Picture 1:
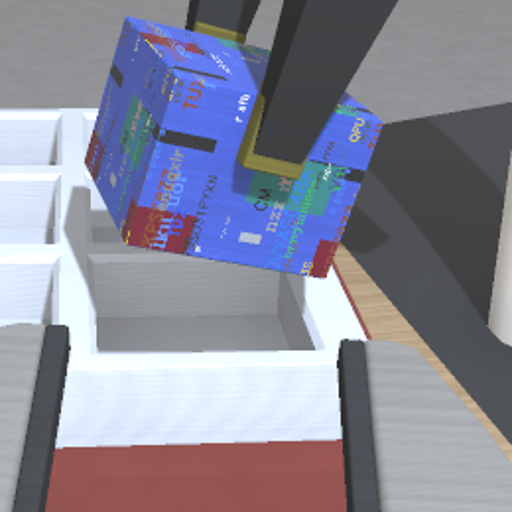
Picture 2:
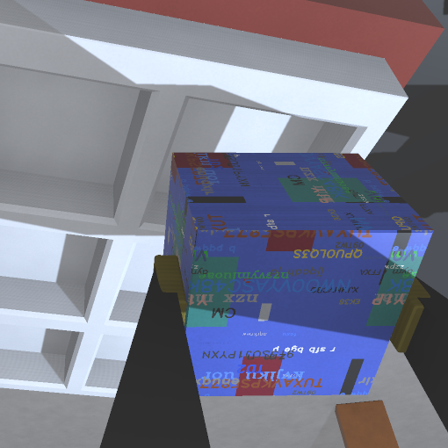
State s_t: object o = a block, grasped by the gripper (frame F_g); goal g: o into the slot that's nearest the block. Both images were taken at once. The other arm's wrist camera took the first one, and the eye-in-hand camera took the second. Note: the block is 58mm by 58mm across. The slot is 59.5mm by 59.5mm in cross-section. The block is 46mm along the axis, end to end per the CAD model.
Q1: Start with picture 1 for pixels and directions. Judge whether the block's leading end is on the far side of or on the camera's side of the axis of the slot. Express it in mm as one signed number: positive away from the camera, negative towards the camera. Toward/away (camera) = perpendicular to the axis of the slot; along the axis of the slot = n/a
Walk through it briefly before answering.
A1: Picture 1: leading end at (198, 218), slot at (197, 298)
Picture 2: leading end at (250, 231), slot at (242, 182)
Let g be the gap along the axis, d the offset away from picture 1's camera, and s the offset to the right in picture 1
s ≈ -0.3 mm
In picture 1 it looks 22.6 mm out along the axis: 0.89 g + 0.45 d = 22.6
In picture 2 it looks 16.7 mm out along the axis: 0.7 g - 0.44 d - 0.57 s = 16.7
Solving: g = 24.6 mm, d = 1.6 mm
So: 1.6

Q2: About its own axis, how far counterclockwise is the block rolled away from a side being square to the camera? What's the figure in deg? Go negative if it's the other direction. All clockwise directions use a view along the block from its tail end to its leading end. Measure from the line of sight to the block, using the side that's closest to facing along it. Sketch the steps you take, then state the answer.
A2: Across its leading end, its midline runs from (102, 201) to (289, 235)
Square to the camera, that would run from (102, 187) to (295, 250)
So it's rolled about 22° counterclockwise
So: 22

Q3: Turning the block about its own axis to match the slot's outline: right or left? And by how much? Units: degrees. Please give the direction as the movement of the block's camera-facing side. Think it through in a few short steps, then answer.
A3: Across its leading end, its midline runs from (102, 201) to (289, 235)
Matched to the slot, that would run from (100, 194) to (293, 242)
So it's rolled about 10° right
So: 10° left

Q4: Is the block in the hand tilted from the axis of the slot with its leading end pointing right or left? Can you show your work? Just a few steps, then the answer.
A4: Leading end at (198, 218)
30 mm back along its center line: (230, 121)
If it were straight, that would be at (201, 118)
The difference has a component of 28.7 px right
At about 3.62 px/mm, that's 28.7 / 3.62 = 7.9 mm
Its tail end leans asin(7.9 / 30) = 15° that way, so its leading end points left
So: left

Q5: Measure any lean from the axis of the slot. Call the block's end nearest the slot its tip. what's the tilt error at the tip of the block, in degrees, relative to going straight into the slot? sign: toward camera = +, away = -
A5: +3°

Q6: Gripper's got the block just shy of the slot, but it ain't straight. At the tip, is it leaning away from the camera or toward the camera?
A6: Toward
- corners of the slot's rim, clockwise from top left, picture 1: (93, 256), (280, 253), (317, 346), (97, 351)
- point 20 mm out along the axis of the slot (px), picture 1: (199, 235)
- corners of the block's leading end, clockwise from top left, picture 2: (172, 151), (357, 152), (315, 298), (158, 298)
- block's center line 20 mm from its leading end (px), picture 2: (266, 265)
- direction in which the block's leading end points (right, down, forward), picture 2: [-0.03, -0.55, 0.83]
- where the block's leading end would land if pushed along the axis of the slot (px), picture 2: (238, 182)
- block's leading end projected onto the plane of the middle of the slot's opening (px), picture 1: (196, 296)

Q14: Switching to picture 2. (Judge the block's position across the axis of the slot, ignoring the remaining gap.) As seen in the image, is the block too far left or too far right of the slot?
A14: Too far left

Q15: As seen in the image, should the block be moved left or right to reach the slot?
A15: Right
